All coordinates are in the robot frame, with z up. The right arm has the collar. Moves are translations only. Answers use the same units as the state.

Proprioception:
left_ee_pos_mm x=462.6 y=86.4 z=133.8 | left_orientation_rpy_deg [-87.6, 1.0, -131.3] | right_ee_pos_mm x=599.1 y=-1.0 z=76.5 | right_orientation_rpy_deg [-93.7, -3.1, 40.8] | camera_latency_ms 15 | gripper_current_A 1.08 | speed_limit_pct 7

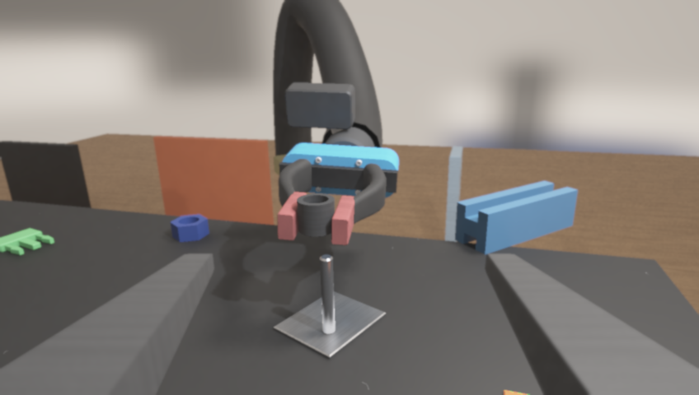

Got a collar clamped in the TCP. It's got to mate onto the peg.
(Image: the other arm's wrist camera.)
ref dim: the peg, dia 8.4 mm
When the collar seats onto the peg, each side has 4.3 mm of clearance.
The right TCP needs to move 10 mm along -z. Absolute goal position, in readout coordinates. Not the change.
x=599.1 y=-1.0 z=66.5
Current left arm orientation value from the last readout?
[-87.6, 1.0, -131.3]
